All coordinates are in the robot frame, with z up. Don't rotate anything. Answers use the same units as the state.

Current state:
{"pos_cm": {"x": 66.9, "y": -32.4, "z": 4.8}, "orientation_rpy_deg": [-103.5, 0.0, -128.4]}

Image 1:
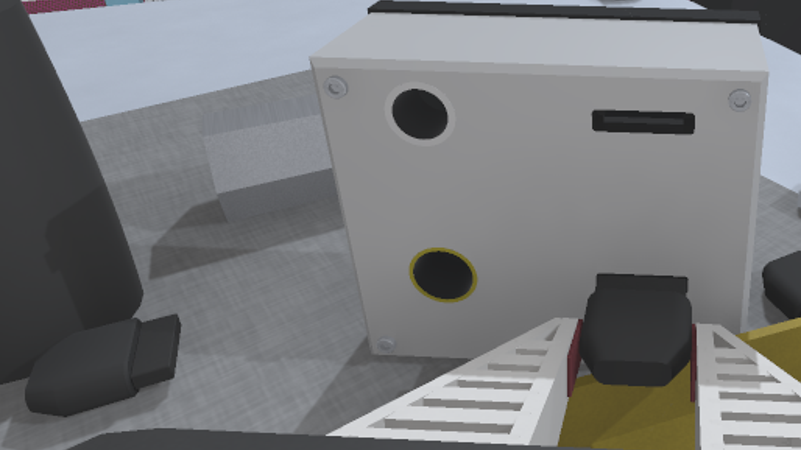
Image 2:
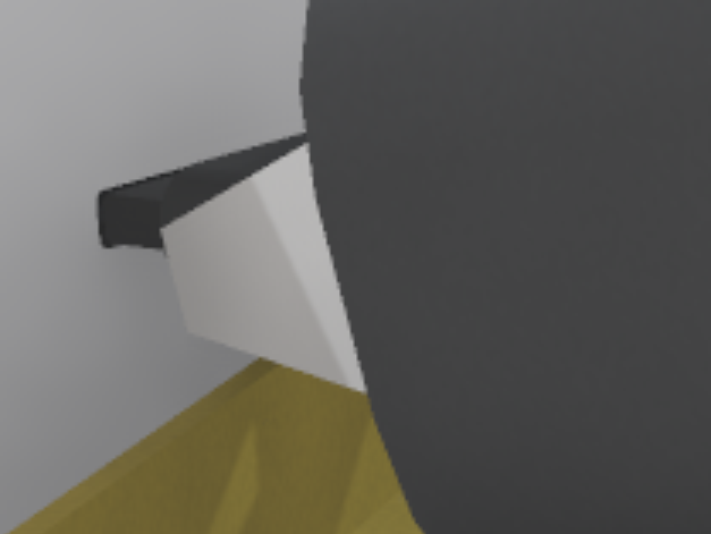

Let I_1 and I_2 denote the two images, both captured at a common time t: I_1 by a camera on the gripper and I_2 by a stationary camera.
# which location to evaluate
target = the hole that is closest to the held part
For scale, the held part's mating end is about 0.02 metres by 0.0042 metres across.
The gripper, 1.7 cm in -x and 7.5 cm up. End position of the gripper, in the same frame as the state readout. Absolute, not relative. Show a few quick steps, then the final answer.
Now at {"x": 66.9, "y": -32.4, "z": 4.8}
Move by {"x": -1.7, "y": 0.0, "z": 7.5}
x: 66.9 - 1.7 = 65.2
y: -32.4 + 0.0 = -32.4
z: 4.8 + 7.5 = 12.3
Answer: {"x": 65.2, "y": -32.4, "z": 12.3}
